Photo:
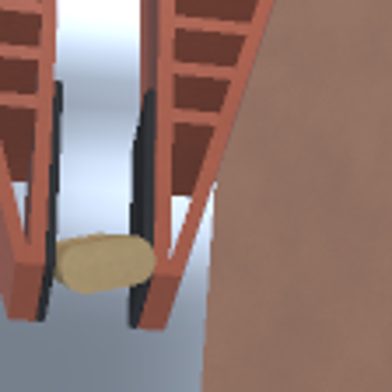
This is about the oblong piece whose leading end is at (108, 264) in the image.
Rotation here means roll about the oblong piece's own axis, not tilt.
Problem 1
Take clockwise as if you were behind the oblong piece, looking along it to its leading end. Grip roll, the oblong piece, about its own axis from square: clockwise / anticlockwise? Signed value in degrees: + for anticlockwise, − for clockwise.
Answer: -15.5

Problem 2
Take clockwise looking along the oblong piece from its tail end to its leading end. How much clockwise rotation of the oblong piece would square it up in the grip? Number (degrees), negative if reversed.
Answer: -15.5

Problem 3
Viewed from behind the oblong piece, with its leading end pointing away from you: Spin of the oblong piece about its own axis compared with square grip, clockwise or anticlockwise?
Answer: clockwise

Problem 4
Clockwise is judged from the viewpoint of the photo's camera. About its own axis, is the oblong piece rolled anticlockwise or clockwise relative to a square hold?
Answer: anticlockwise
